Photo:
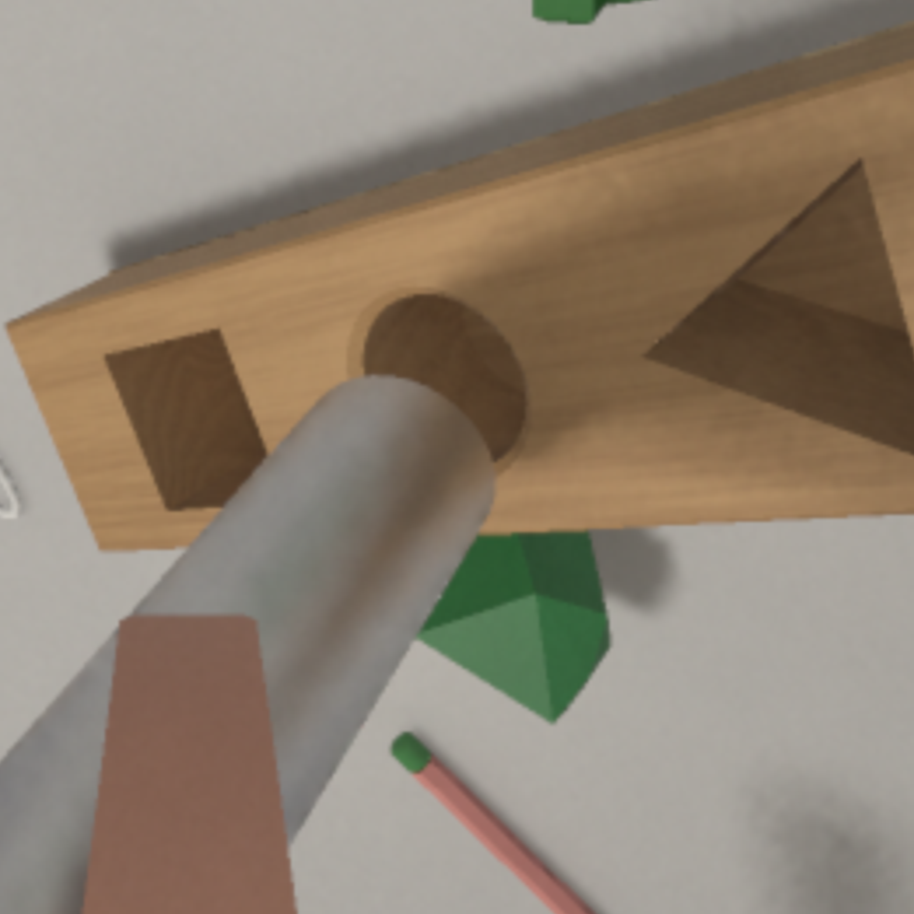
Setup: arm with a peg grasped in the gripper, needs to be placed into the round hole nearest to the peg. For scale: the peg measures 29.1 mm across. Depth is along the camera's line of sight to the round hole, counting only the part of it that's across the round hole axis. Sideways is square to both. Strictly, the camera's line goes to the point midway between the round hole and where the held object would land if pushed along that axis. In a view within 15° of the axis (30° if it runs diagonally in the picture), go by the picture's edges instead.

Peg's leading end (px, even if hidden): [399, 460]
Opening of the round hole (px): [434, 388]
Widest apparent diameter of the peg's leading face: 180 px
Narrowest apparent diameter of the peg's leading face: 141 px
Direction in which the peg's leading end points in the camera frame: [0.49, -0.49, 0.72]
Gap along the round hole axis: 0.0201 m
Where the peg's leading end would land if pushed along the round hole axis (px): [475, 405]

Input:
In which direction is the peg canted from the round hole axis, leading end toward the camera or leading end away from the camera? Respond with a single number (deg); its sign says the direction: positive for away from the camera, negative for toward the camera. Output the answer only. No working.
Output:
8

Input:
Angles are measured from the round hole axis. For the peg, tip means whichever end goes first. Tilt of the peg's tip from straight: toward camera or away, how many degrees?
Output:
Away, 8°

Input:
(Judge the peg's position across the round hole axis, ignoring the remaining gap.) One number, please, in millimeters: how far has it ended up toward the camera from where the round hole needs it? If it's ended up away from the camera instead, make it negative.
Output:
+4.6 mm

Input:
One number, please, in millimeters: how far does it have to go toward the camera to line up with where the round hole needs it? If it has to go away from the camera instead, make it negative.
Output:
-4.6 mm
